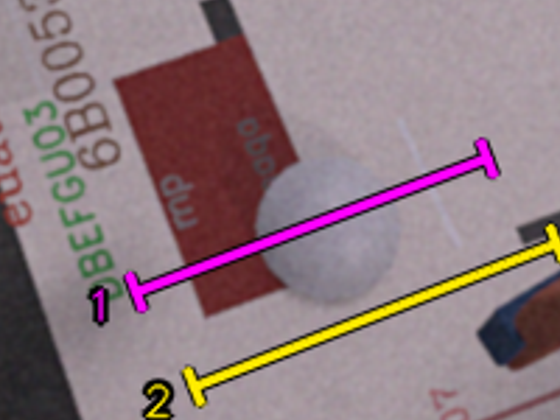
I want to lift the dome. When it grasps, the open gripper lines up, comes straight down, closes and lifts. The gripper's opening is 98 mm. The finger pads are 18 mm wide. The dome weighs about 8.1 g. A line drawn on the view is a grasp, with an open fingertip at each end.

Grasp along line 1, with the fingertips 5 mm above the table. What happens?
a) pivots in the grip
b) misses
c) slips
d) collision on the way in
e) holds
e
